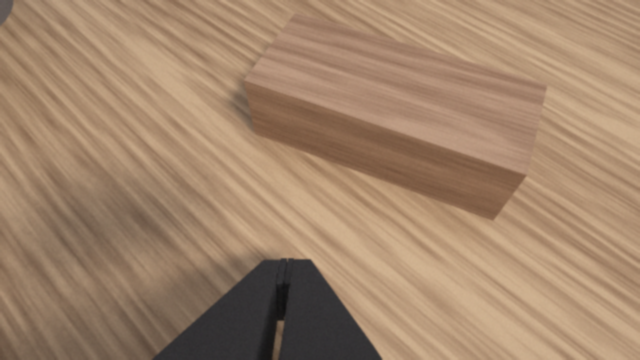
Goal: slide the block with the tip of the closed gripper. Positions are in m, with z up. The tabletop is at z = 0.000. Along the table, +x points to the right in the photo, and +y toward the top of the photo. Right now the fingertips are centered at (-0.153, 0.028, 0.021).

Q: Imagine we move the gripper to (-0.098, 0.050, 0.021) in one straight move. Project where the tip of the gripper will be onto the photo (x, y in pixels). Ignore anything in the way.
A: (450, 214)

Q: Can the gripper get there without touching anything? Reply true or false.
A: true
